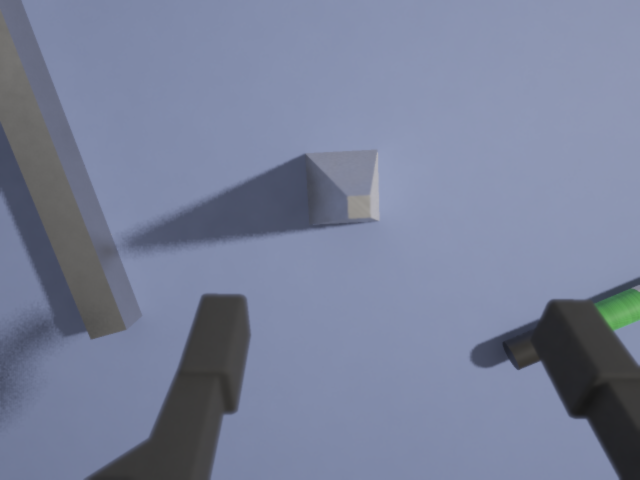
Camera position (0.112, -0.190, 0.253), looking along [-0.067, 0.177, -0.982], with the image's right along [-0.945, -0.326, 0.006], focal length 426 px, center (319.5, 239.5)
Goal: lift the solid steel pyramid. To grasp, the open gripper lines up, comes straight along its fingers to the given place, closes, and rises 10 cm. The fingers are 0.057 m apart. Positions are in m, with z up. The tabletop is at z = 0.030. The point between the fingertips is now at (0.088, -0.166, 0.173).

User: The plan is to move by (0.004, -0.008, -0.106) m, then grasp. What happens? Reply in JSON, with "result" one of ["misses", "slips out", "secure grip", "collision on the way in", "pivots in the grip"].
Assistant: {"result": "secure grip"}

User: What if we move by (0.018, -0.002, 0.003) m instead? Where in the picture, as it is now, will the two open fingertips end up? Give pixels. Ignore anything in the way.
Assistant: (158, 285) and (462, 289)
